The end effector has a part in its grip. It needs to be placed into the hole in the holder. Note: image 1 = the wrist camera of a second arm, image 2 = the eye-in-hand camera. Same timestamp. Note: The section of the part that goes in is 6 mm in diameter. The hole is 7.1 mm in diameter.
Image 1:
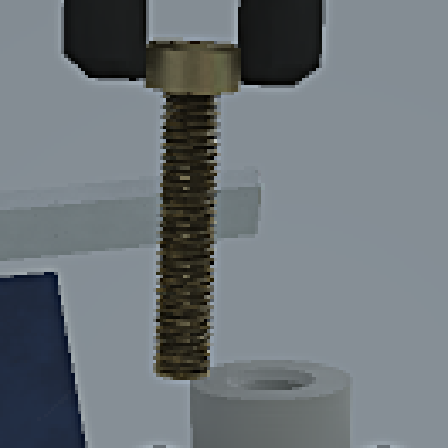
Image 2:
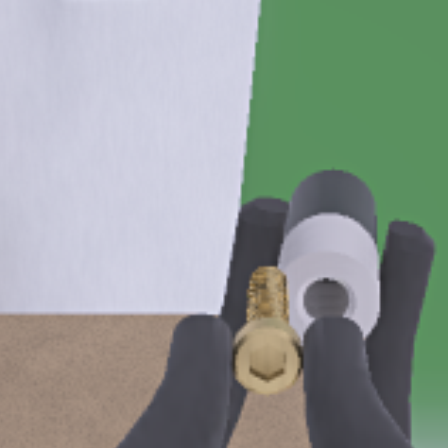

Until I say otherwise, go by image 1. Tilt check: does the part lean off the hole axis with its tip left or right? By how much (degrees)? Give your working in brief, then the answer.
Tip at (181, 373)
30 mm back along its center line: (192, 71)
If it were straight, that would be at (174, 71)
The difference has a component of 17.6 px right
At about 10.38 px/mm, that's 17.6 / 10.38 = 1.7 mm
Its tail end leans asin(1.7 / 30) = 3° that way, so its tip points left
So: left, 3°
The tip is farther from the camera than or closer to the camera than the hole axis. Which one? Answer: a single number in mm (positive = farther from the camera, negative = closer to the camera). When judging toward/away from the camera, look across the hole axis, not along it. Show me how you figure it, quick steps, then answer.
Image 1: tip at (181, 373), hole at (270, 379)
Image 2: tip at (268, 284), hole at (326, 302)
Let g be the gap along the axis, d the offset away from image 1's camera, and s the offset to the right in image 1
s ≈ -9.0 mm
In image 1 it looks 0.6 mm out along the axis: 0.97 g + 0.25 d + 0.01 s = 0.6
In image 2 it looks -2.2 mm out along the axis: 0.33 g - 0.94 d + 0.08 s = -2.2
Solving: g = 0.3 mm, d = 1.7 mm
So: 1.7
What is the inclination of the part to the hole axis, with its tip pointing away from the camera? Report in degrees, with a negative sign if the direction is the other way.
-1
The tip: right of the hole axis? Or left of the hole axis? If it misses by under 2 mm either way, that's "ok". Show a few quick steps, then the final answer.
Tip at (181, 373), hole at (270, 379)
Gap along the axis ≈ 0.3 mm
Pushed straight in, it lands at (181, 376)
Its miss has a component of 88.7 px left
Scale that way ≈ 9.87 px/mm
Offset = 88.7 / 9.87 = 9.0 mm
So: left
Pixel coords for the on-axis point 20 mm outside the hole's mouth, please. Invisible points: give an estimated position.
(269, 180)
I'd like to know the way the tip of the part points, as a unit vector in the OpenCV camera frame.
[-0.05, 0.96, 0.28]
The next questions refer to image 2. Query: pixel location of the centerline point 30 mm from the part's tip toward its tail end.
(267, 355)
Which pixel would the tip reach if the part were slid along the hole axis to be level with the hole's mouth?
(268, 283)
